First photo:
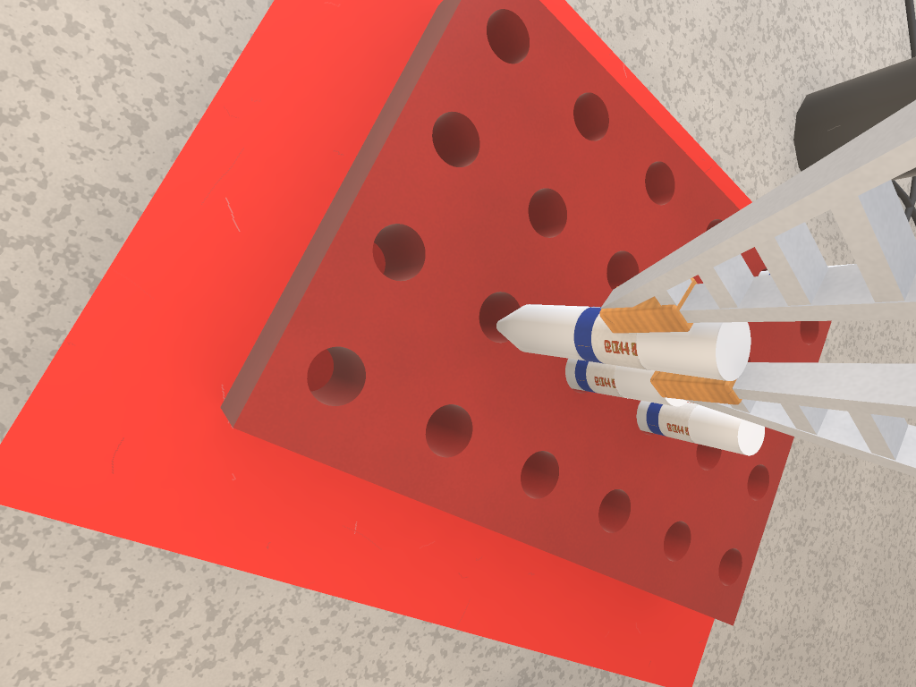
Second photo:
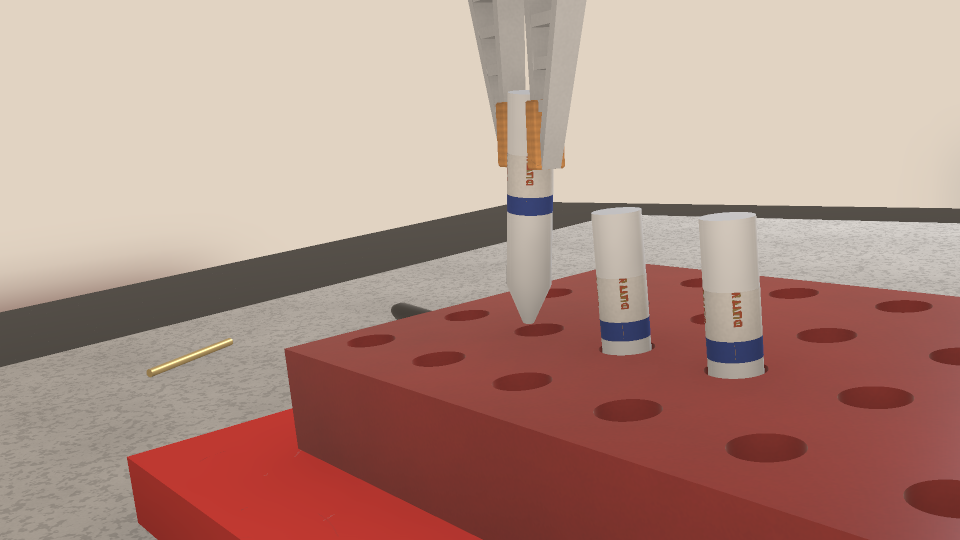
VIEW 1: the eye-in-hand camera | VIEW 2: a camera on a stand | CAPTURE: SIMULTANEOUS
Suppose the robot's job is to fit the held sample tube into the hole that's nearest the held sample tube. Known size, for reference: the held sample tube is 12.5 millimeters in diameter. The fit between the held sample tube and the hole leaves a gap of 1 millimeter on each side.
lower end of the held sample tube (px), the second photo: [528, 322]
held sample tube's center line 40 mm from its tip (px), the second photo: [530, 182]
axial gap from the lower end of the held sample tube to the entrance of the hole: 2.9 mm
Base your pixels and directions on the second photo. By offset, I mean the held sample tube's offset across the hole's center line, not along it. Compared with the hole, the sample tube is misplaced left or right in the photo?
Left
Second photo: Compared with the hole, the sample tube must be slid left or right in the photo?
Right
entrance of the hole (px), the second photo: [538, 329]
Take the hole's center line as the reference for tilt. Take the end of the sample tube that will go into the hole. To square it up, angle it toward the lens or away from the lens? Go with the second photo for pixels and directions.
Toward the lens
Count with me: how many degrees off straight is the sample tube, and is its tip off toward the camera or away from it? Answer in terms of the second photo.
5 degrees, away from the camera.
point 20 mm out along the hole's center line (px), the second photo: [532, 260]
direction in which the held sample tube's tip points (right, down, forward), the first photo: [-0.59, -0.09, 0.80]
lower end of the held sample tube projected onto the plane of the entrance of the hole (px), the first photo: [495, 325]
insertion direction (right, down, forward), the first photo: [-0.48, -0.04, 0.88]
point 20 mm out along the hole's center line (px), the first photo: [544, 317]
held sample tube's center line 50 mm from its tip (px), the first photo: [662, 340]
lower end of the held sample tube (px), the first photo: [500, 325]
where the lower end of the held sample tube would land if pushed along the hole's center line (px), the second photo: [529, 331]
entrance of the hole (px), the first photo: [501, 317]
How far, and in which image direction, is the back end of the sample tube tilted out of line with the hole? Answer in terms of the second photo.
6° to the right
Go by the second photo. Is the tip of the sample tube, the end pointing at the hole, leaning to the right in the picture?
No
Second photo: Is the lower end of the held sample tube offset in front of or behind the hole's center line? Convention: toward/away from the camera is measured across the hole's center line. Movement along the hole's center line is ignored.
in front
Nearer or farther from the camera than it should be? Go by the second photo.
nearer
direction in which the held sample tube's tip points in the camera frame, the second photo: [0.00, 0.96, 0.27]
